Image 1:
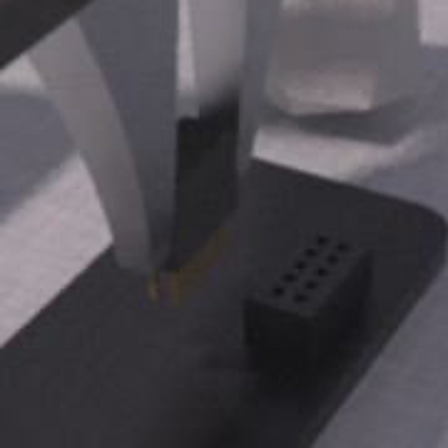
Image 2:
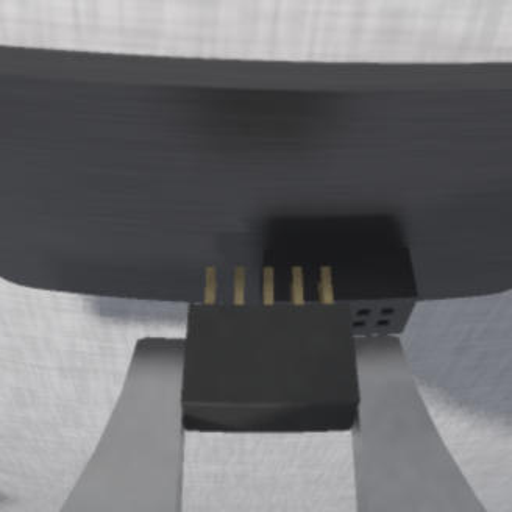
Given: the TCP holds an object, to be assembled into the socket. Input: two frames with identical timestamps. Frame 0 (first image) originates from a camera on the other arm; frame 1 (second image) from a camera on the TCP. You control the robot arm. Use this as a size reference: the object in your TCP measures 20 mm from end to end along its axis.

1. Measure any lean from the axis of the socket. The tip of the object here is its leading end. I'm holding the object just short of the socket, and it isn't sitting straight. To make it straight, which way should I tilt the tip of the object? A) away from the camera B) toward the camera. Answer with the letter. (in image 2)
B

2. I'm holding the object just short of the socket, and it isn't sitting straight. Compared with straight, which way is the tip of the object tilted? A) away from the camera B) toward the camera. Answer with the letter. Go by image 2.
A

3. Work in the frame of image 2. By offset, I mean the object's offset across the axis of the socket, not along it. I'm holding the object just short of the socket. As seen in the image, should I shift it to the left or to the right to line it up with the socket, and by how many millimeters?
To the right, 8.8 mm

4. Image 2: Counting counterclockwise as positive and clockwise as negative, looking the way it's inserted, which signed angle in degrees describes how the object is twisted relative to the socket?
2°

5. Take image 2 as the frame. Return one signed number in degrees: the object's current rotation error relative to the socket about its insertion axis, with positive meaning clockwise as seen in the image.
-2

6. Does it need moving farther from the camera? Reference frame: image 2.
Yes.

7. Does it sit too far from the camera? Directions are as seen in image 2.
No.
